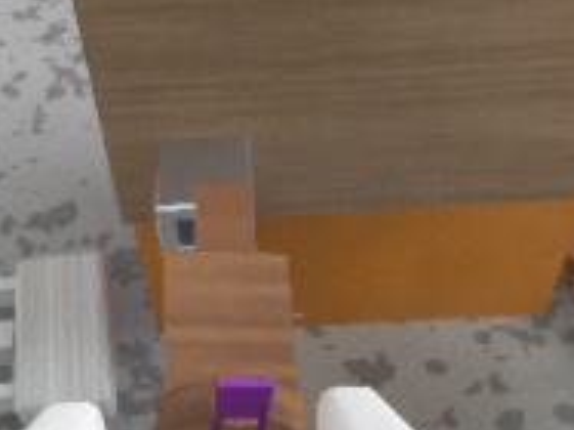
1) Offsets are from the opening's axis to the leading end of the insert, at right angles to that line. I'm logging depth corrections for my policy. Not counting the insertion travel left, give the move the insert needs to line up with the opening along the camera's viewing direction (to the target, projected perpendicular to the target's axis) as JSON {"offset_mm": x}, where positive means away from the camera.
{"offset_mm": 6.3}
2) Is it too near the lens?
Yes
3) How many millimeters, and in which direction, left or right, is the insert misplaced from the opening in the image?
2.1 mm, right
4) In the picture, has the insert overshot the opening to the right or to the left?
It has overshot to the right.
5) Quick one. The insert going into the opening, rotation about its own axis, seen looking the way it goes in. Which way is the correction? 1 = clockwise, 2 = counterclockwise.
2
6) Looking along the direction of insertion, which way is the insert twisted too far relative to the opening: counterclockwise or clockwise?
clockwise
